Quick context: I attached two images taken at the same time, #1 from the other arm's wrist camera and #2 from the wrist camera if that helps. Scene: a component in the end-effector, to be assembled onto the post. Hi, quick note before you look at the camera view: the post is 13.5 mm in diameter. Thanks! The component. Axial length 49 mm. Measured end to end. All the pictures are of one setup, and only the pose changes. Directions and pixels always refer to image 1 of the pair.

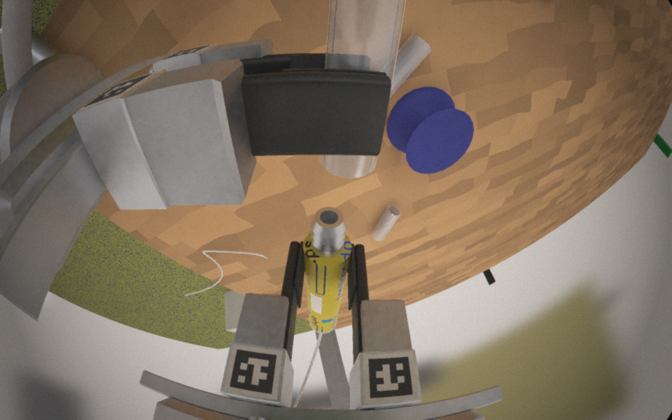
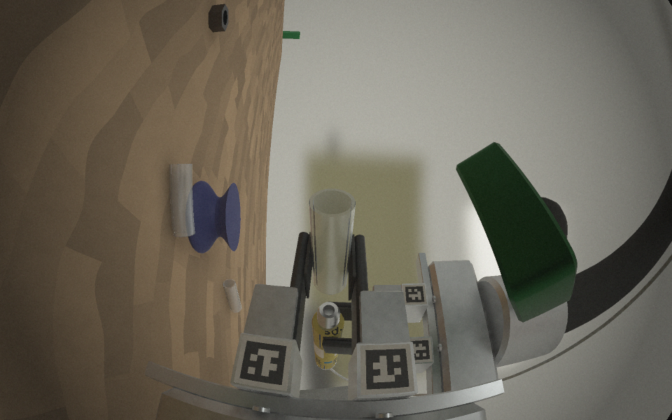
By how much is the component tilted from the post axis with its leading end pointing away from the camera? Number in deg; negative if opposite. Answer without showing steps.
-1

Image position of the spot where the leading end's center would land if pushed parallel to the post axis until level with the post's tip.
[341, 216]

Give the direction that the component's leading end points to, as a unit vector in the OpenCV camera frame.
[-0.08, 0.71, 0.70]

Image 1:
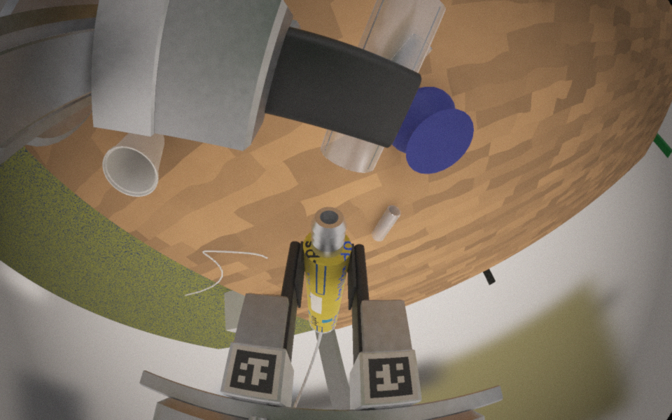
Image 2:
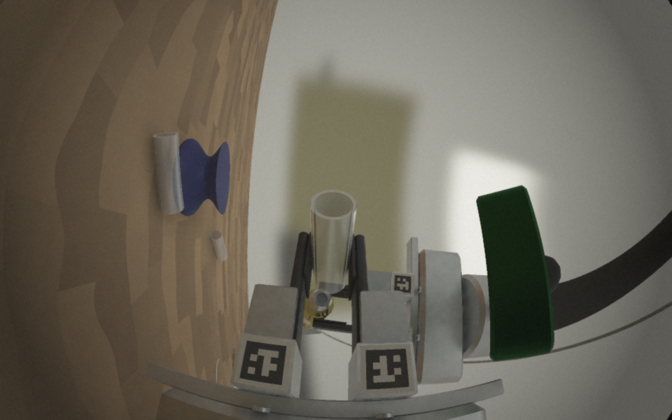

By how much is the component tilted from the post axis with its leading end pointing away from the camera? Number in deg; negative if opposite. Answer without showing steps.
-10

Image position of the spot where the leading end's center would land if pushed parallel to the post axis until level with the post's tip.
[340, 218]

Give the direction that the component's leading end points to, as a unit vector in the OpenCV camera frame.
[-0.32, 0.76, 0.56]

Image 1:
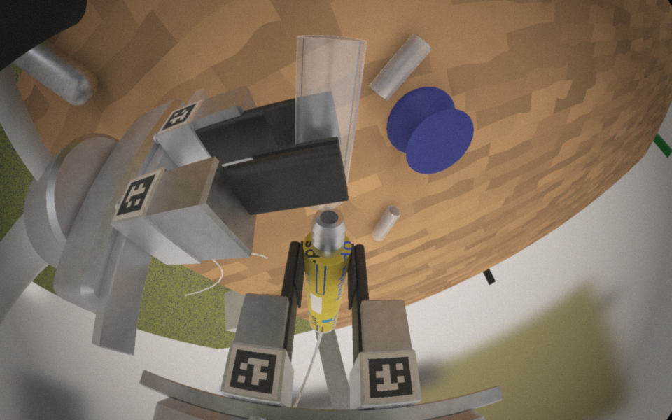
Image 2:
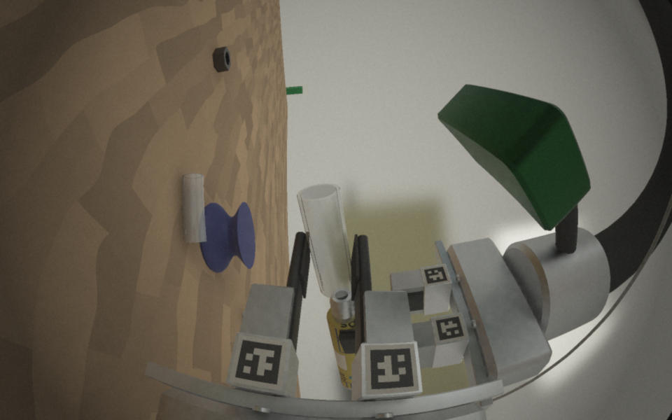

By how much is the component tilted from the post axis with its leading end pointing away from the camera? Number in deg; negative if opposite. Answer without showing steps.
-3

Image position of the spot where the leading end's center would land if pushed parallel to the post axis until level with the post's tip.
[320, 214]

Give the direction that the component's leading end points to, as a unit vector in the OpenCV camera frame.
[-0.08, 0.73, 0.68]

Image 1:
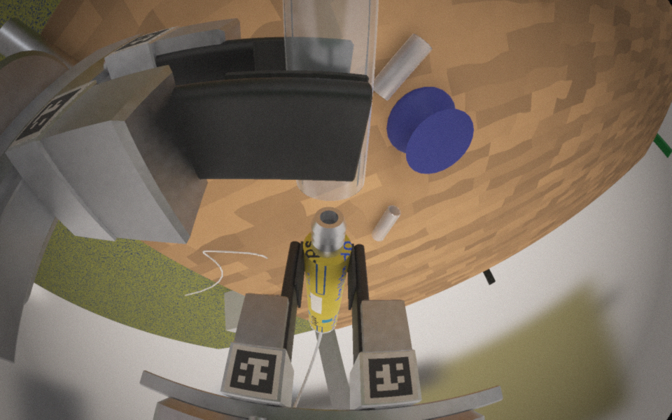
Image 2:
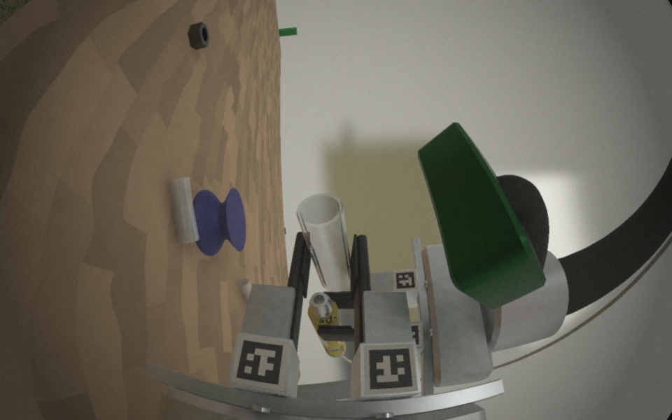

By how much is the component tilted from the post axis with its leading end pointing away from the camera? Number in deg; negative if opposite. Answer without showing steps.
-2

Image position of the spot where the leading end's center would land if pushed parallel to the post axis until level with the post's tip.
[326, 246]

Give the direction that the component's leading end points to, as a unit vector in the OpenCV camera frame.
[-0.01, 0.72, 0.69]

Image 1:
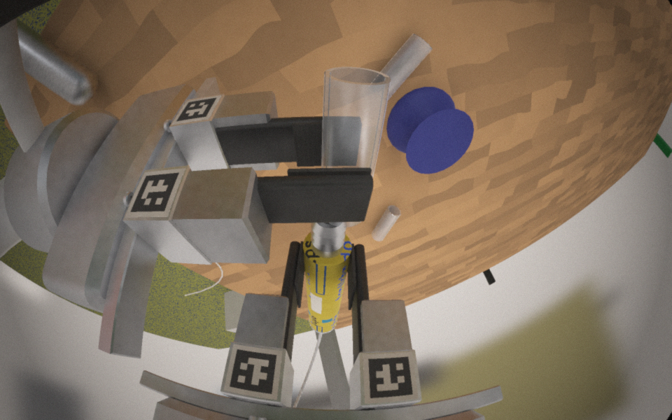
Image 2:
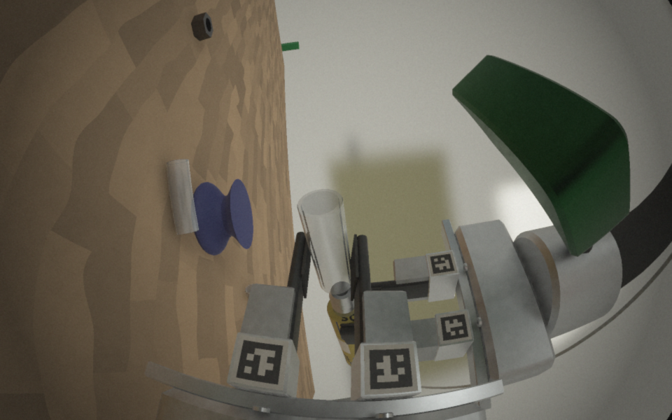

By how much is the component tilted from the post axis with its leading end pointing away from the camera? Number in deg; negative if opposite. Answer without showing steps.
1

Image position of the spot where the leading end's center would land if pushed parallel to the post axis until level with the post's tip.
[342, 212]

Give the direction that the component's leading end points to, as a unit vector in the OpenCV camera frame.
[-0.05, 0.69, 0.73]

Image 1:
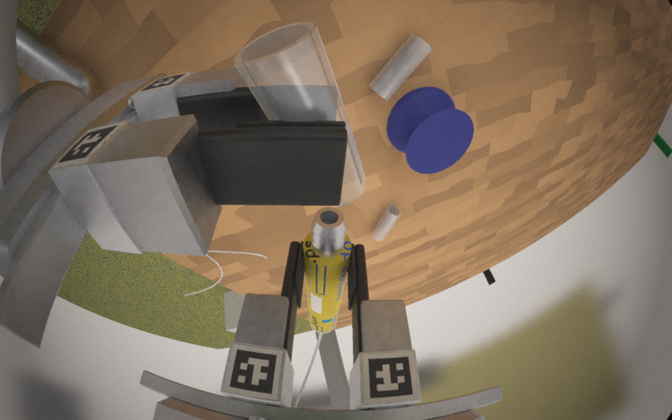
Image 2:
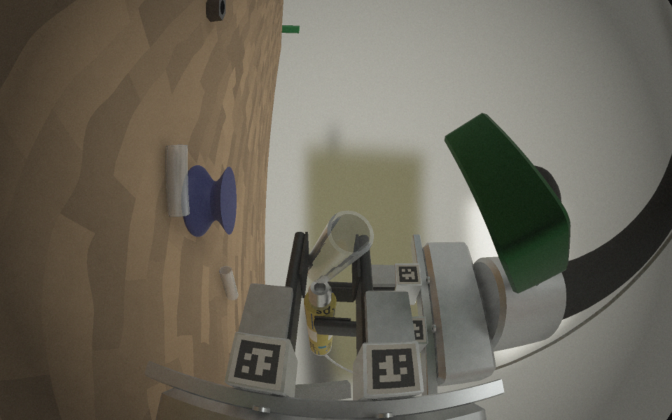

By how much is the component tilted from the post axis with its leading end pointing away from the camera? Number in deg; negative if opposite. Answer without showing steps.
17

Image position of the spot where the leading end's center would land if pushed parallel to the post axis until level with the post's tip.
[337, 217]

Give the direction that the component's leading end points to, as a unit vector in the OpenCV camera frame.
[0.27, 0.47, 0.84]
